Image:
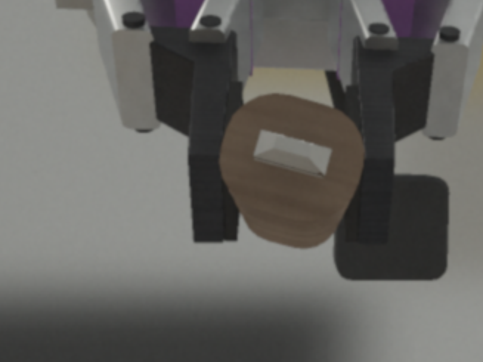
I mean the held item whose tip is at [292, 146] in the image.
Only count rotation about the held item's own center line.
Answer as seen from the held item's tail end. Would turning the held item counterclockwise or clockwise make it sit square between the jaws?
Clockwise

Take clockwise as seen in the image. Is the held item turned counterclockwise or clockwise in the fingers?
Clockwise

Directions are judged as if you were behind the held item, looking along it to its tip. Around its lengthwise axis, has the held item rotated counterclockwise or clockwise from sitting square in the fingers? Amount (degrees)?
14° counterclockwise

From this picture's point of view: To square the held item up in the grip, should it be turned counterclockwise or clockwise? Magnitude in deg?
14° counterclockwise
